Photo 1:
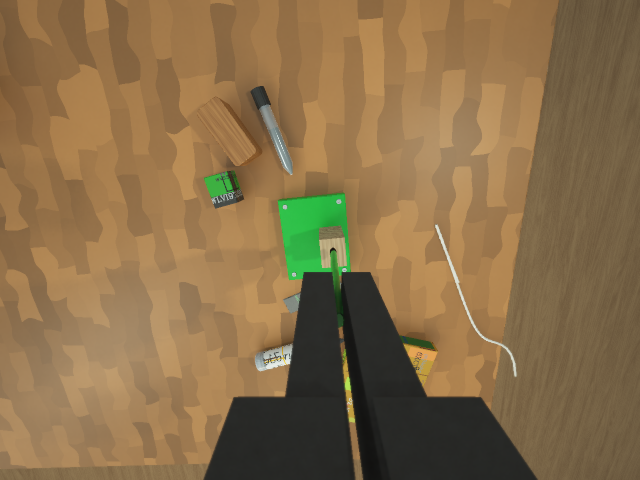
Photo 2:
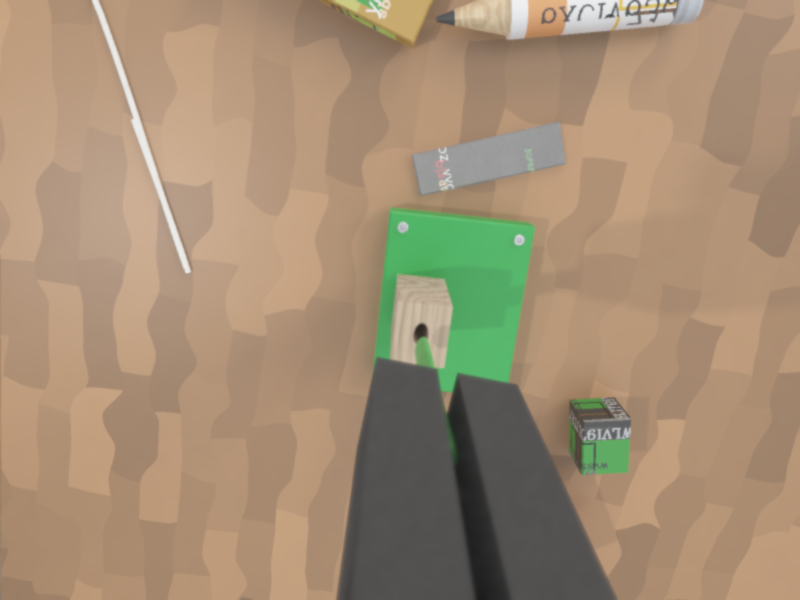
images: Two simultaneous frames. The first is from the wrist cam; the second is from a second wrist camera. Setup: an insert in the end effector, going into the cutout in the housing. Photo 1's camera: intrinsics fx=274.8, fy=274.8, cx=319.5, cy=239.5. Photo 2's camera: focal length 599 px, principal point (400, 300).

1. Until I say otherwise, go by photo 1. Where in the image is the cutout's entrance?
(333, 253)

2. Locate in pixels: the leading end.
(333, 255)

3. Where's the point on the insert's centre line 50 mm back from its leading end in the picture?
(336, 292)

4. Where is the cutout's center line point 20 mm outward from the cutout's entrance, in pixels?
(334, 263)

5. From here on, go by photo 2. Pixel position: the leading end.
(421, 348)

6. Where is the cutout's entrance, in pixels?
(420, 335)

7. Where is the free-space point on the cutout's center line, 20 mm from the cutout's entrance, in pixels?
(423, 357)

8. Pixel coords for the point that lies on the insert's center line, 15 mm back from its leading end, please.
(425, 364)

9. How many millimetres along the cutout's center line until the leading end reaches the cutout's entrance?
8.8 mm

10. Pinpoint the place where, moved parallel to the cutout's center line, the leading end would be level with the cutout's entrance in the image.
(420, 339)

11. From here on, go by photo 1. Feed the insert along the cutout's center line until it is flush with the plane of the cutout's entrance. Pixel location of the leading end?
(332, 251)

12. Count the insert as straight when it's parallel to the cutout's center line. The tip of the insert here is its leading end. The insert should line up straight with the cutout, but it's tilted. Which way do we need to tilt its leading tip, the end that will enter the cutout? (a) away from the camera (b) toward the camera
a

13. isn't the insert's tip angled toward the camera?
yes

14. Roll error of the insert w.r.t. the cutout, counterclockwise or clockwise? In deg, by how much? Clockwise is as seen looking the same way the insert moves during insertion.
Clockwise, 6 degrees

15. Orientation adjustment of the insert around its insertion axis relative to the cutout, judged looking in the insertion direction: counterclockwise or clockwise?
counterclockwise

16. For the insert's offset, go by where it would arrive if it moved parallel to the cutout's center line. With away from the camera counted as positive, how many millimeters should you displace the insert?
1.3 mm

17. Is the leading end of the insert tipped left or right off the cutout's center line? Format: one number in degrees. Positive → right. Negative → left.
1
